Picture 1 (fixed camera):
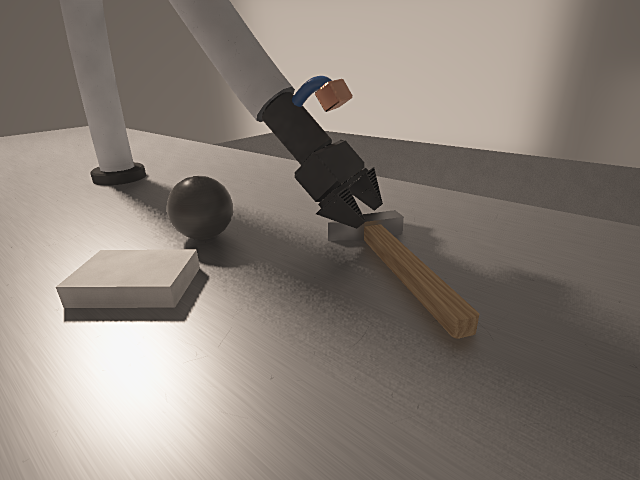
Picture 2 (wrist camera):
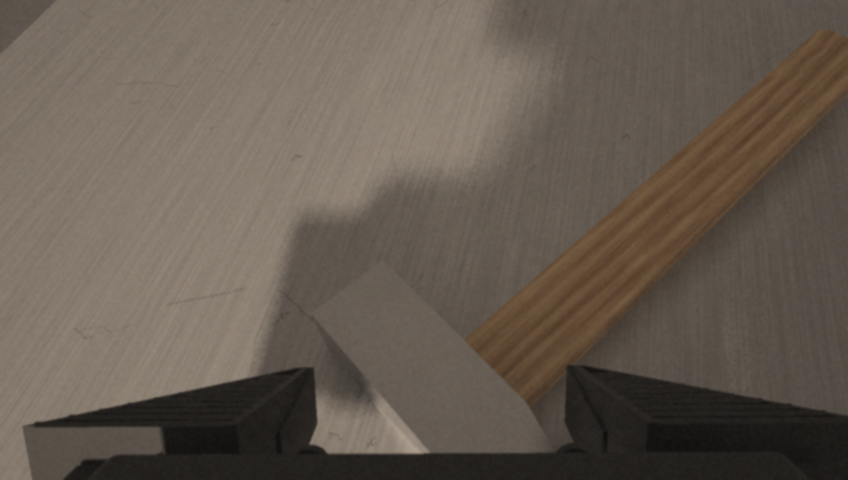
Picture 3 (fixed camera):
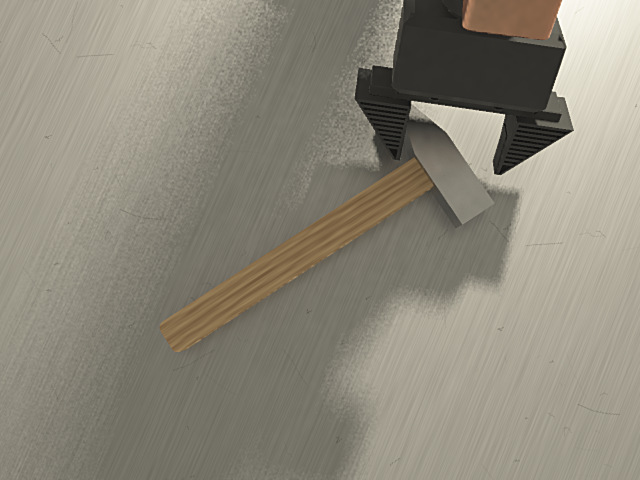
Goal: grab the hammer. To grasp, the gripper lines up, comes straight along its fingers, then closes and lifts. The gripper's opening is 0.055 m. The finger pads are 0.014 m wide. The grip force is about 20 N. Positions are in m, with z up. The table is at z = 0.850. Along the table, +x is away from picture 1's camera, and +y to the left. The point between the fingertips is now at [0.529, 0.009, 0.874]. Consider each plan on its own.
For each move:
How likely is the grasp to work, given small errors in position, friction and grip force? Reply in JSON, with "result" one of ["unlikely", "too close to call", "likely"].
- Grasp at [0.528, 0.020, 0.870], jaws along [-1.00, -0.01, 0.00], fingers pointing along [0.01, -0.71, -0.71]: {"result": "likely"}
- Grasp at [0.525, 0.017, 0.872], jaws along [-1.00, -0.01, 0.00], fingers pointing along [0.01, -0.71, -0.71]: {"result": "likely"}
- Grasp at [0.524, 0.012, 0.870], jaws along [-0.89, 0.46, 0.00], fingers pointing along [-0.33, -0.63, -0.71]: {"result": "too close to call"}
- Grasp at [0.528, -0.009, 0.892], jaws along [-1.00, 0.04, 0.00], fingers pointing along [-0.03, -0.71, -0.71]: {"result": "unlikely"}
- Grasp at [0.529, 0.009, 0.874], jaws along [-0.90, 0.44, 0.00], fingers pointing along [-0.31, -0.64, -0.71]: {"result": "unlikely"}
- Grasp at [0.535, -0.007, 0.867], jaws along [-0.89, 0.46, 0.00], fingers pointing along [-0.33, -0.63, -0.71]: {"result": "unlikely"}
